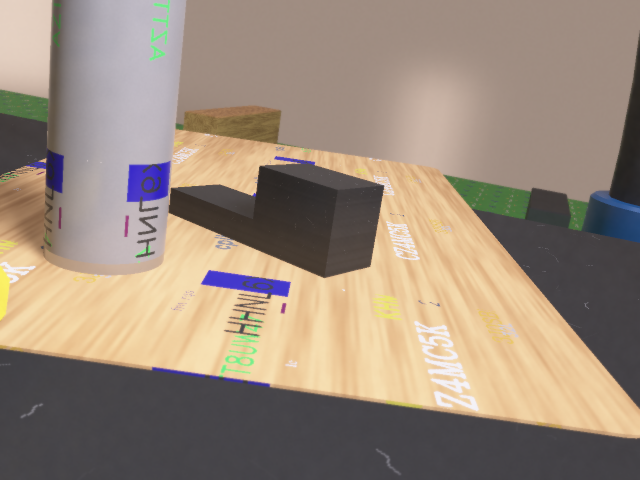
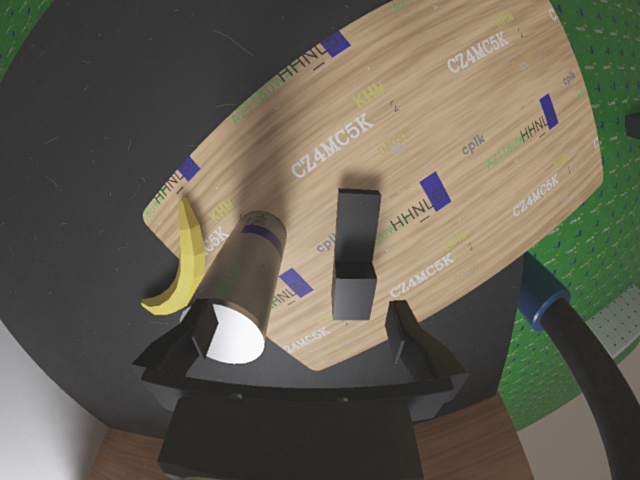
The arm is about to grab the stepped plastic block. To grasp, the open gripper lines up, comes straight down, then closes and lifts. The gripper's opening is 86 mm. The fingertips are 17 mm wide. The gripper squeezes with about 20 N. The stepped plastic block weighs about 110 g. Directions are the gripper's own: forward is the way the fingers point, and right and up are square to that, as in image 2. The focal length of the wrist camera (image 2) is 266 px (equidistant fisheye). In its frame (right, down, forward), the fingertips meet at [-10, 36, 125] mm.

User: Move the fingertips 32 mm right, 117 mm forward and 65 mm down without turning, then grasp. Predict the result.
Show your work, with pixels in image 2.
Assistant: Open fingertips: [298, 280] and [385, 279]
Their height above the table: 24 mm
Way in: clear.
The fingers overlap it by 20 mm from their tips.
Width at the pads: 37 mm
Once gripped, the pads press on it head-on.
Weight: about 110 g
Center of mass: [353, 269], 9 mm horizontally from the middle of where it's gripped
The pads can hold that.
Answer: It's held firmly, and lifts cleanly.
